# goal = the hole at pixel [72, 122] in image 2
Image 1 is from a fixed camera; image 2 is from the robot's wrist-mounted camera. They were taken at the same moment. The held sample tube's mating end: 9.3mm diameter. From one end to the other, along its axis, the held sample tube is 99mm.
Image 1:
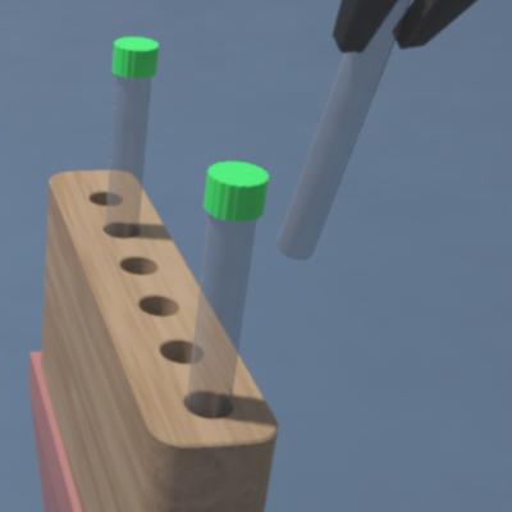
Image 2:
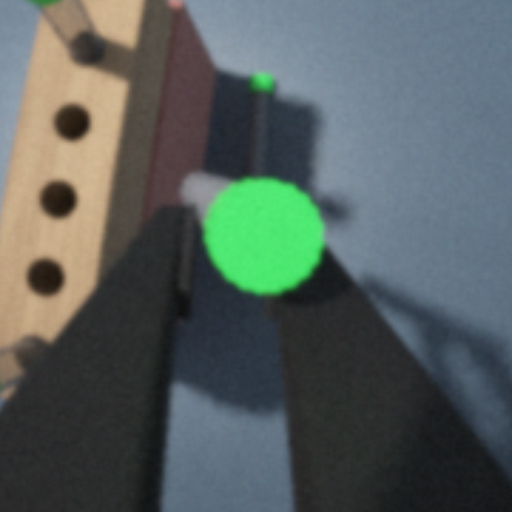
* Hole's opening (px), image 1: (139, 264)
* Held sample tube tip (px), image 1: (293, 250)
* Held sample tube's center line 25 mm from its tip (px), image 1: (324, 167)
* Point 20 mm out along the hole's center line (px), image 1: (145, 197)
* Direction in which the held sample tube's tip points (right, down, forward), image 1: [-0.15, 0.83, 0.54]
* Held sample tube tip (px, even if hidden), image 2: (199, 191)
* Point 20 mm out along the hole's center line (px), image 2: (55, 105)
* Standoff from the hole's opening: 10 mm
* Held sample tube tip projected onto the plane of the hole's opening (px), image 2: (201, 195)
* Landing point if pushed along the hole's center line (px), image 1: (288, 284)
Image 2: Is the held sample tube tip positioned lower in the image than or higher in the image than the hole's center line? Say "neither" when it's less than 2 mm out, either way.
Lower
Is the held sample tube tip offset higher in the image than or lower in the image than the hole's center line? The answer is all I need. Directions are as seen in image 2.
Lower
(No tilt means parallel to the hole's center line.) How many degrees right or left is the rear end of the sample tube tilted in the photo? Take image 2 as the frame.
6° right.
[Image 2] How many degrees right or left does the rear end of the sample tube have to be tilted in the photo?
6° left.
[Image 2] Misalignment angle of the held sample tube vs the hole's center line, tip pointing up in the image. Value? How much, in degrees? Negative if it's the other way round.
8
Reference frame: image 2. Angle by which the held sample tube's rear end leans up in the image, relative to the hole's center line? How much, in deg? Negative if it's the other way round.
-8
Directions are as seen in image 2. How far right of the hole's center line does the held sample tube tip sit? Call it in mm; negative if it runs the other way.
34
